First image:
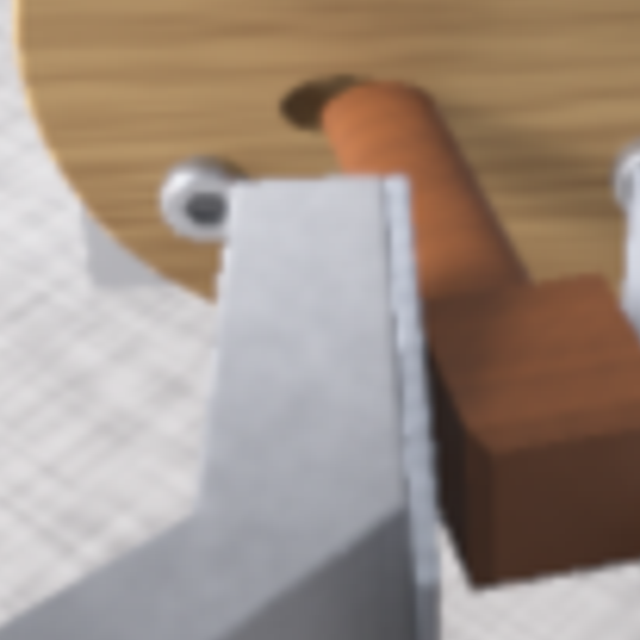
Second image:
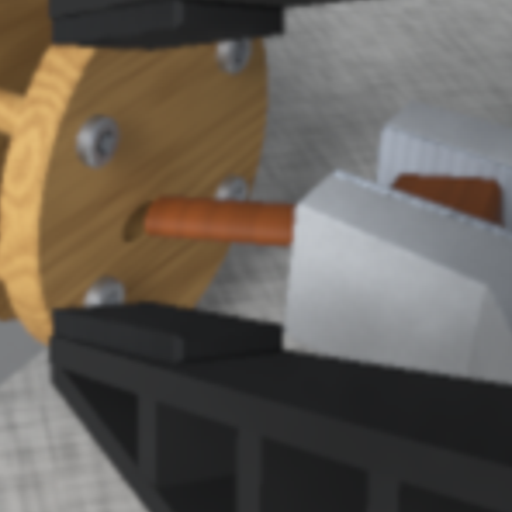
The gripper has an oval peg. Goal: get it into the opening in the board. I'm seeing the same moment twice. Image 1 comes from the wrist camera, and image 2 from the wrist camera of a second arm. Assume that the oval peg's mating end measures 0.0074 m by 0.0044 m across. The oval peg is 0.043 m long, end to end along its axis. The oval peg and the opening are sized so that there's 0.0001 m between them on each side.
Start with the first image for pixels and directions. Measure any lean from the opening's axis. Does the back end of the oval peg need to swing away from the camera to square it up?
Yes
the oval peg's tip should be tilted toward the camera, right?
yes
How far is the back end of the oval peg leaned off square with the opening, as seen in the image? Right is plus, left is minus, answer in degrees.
10.8°
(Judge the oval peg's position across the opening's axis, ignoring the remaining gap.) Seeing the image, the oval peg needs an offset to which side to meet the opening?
The left
